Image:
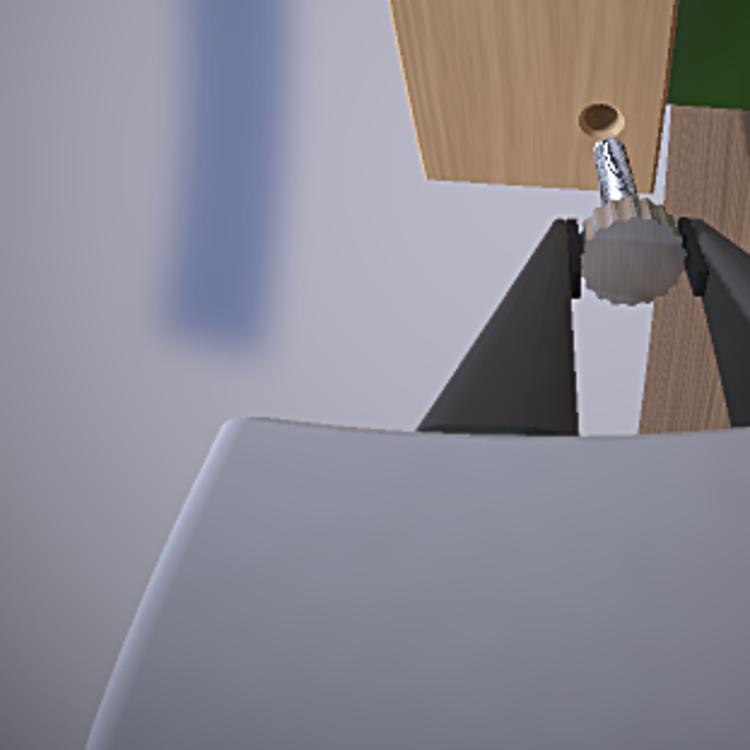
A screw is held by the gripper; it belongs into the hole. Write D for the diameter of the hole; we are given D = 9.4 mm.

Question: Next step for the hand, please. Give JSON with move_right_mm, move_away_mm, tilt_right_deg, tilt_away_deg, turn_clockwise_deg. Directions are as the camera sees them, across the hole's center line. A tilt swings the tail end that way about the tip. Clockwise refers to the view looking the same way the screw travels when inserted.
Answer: {"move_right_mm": -2.6, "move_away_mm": 1.7, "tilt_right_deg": -6, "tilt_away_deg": 19, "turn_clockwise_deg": 0}
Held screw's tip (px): (609, 151)
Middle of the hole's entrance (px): (601, 121)
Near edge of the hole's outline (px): (602, 107)
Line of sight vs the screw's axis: 24.3 degrees
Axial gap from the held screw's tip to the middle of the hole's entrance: 13.3 mm
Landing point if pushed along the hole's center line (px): (611, 117)
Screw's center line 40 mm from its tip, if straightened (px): (601, 285)
